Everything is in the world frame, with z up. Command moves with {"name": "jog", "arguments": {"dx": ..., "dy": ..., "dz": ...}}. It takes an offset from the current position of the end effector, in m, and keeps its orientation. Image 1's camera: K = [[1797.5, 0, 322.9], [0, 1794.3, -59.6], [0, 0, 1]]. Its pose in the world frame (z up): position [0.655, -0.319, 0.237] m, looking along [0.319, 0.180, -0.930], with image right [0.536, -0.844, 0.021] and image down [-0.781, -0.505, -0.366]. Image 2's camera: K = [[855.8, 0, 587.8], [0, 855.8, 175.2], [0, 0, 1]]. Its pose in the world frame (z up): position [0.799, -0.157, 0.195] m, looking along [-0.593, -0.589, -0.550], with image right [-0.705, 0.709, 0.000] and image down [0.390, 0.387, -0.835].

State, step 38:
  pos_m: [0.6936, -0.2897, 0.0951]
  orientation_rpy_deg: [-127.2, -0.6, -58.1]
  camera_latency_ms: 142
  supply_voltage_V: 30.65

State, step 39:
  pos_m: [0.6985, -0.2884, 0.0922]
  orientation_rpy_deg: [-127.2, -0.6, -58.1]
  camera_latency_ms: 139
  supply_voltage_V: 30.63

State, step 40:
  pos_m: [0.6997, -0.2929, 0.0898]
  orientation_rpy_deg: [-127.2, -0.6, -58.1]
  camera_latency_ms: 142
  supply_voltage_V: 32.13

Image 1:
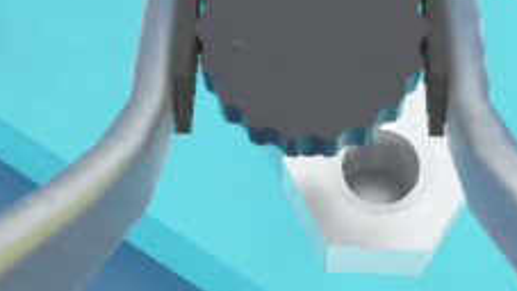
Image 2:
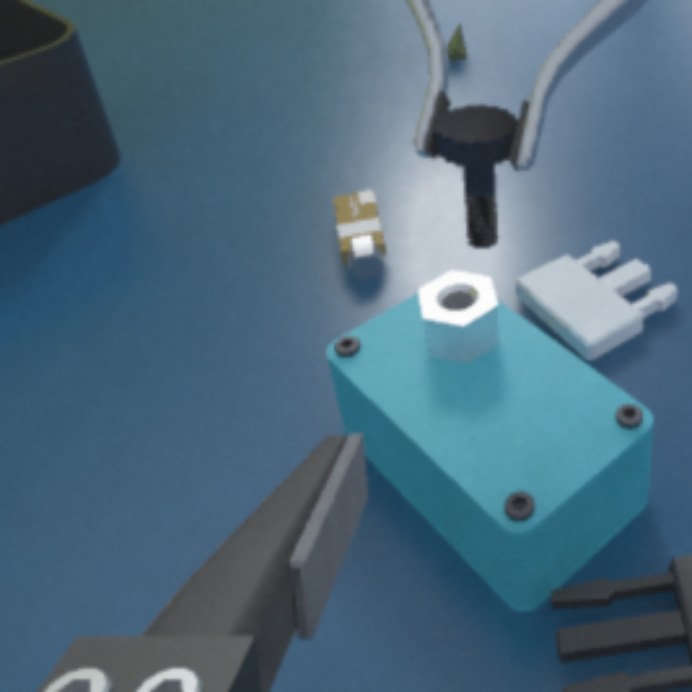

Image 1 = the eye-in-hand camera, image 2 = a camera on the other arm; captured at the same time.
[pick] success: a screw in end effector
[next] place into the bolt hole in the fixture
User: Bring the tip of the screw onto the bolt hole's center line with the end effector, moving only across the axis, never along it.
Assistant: {"name": "jog", "arguments": {"dx": 0.0049, "dy": -0.0065, "dz": 0.0000}}
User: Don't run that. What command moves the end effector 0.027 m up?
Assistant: {"name": "jog", "arguments": {"dx": 0.0000, "dy": 0.0000, "dz": 0.0270}}
